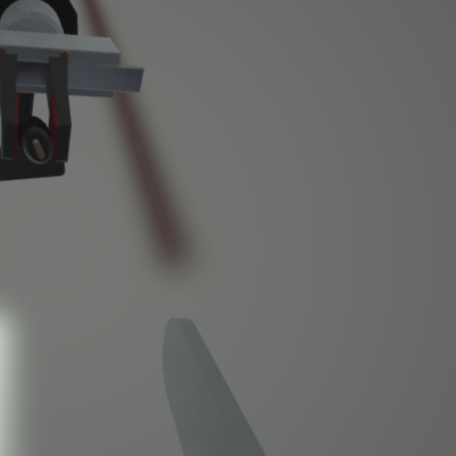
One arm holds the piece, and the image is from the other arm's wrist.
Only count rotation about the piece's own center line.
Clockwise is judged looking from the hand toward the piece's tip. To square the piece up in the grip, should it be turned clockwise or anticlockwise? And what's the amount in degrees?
28.2° anticlockwise

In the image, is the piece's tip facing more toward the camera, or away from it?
toward

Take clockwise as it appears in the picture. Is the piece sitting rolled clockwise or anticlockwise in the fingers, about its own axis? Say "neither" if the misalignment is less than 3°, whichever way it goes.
anticlockwise

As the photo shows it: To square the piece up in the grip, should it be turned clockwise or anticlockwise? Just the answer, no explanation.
clockwise

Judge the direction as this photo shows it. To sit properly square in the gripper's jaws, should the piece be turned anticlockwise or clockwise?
clockwise
